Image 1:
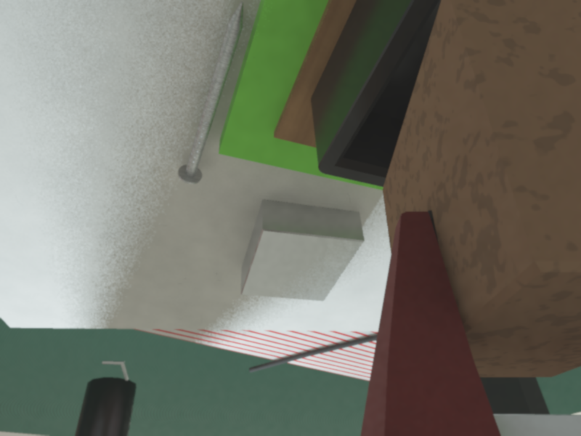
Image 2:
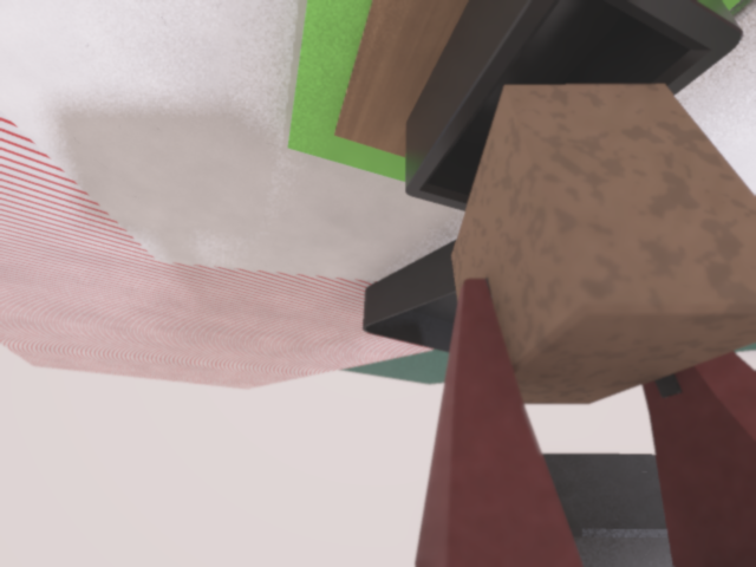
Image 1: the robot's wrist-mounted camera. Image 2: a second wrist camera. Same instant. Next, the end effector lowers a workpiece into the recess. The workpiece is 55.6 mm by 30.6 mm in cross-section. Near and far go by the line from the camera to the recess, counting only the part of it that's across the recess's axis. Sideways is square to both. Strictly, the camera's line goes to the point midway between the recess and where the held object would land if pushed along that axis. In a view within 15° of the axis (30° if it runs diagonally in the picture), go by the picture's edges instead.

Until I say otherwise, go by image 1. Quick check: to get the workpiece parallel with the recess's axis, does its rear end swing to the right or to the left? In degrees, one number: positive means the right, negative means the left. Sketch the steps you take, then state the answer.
Leading end at (476, 111)
30 mm back along its center line: (514, 234)
If it were straight, that would be at (531, 223)
The difference has a component of 19.8 px to the left
At about 6.44 px/mm, that's 19.8 / 6.44 = 3.1 mm
Its rear end leans asin(3.1 / 30) = 6° that way, so its leading end points to the right
=> 6

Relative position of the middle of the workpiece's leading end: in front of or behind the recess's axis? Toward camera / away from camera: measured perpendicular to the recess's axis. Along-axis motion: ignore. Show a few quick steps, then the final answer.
Image 1: leading end at (476, 111), recess at (452, 96)
Image 2: leading end at (528, 191), recess at (530, 137)
Let g be the gap along the axis, d the offset away from image 1's camera, and s the offset to the right in image 1
s ≈ 3.3 mm
In image 1 it looks 5.2 mm out along the axis: 0.67 g + 0.74 d - 0.02 s = 5.2
In image 2 it looks 12.9 mm out along the axis: 0.71 g - 0.7 d + 0.06 s = 12.9
Solving: g = 13.2 mm, d = -4.8 mm
=> in front

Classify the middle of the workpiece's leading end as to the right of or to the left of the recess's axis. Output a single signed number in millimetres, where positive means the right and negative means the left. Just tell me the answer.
3.3

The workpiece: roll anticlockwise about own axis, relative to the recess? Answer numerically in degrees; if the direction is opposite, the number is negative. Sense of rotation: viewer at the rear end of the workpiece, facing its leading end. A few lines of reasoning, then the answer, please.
Across its leading end, its midline runs from (409, 111) to (545, 111)
Matched to the recess, that would run from (419, 93) to (529, 127)
So it's rolled about 20° anticlockwise
=> 20

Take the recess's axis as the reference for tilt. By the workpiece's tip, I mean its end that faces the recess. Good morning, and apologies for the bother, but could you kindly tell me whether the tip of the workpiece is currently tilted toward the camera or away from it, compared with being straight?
Toward

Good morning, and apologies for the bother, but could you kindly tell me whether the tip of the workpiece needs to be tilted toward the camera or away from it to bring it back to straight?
Away
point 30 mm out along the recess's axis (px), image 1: (493, 188)
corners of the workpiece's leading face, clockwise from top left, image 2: (506, 87), (655, 86), (540, 251), (454, 252)
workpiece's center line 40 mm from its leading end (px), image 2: (573, 331)
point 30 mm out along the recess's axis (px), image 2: (548, 233)
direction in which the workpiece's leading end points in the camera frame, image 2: [0.00, -0.86, 0.52]
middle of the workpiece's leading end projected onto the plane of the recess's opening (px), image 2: (521, 154)
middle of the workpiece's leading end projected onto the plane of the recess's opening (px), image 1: (459, 75)
